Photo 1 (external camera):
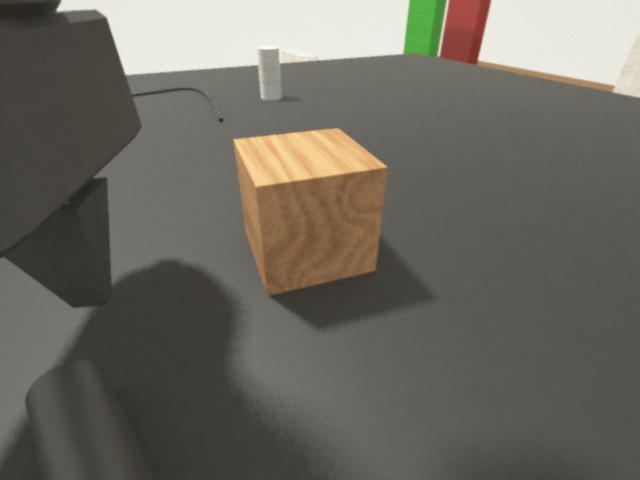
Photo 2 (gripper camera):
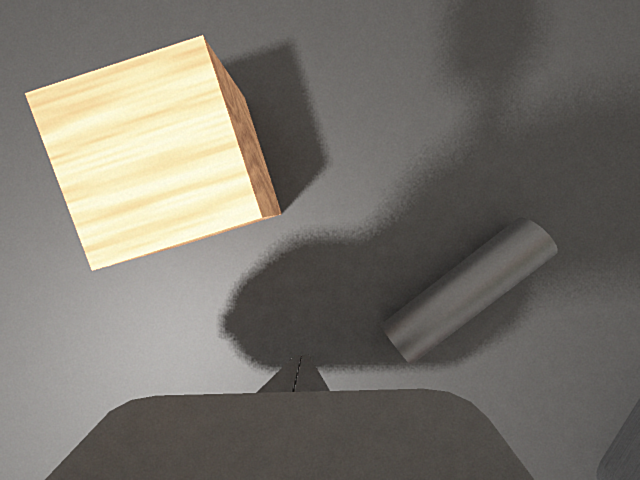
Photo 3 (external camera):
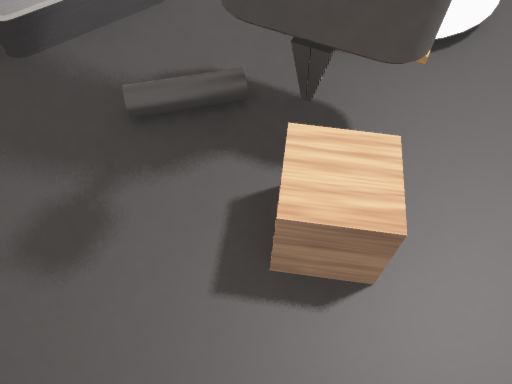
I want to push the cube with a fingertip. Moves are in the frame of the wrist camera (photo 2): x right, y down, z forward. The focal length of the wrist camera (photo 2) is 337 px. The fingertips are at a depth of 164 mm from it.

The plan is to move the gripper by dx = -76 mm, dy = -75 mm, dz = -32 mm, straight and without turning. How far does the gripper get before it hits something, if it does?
About 69 mm

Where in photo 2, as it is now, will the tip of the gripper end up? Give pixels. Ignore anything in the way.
(102, 207)

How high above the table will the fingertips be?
33 mm
